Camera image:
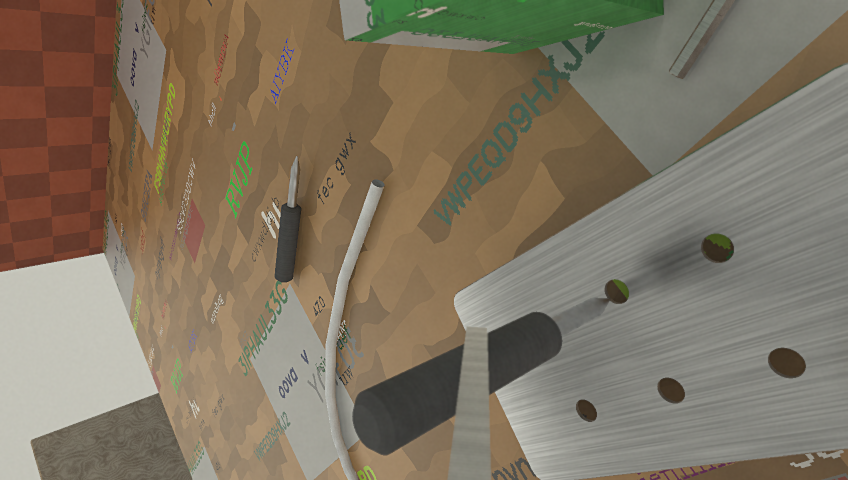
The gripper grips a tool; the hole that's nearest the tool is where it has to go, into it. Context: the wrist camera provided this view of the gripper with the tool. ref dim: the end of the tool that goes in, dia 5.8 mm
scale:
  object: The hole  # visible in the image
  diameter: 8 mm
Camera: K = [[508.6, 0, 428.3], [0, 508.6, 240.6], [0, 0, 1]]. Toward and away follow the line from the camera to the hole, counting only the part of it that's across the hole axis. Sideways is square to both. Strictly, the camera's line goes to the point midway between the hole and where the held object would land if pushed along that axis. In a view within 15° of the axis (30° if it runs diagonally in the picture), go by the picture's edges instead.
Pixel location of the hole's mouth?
(616, 291)
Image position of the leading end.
(608, 299)
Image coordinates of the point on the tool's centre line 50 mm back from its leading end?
(510, 351)
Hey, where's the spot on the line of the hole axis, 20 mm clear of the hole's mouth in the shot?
(583, 310)
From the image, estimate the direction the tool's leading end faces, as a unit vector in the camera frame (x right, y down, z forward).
[0.72, -0.18, 0.67]
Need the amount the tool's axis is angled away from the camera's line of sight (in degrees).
32 degrees
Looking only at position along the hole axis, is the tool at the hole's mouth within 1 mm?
yes
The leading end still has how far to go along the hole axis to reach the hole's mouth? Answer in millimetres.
0.2 mm
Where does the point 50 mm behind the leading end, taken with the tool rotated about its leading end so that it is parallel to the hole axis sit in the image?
(512, 354)
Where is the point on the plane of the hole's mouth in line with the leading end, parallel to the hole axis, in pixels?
(609, 299)
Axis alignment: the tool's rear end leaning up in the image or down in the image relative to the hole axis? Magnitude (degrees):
up, 1 degree
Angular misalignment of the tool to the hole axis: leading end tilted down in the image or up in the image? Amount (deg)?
down, 1 degree
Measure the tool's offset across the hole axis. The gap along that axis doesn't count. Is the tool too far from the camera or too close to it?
Too far from the camera, by 3.7 mm.
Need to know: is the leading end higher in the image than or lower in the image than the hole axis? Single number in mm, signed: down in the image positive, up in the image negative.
0.9
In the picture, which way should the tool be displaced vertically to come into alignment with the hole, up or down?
Up
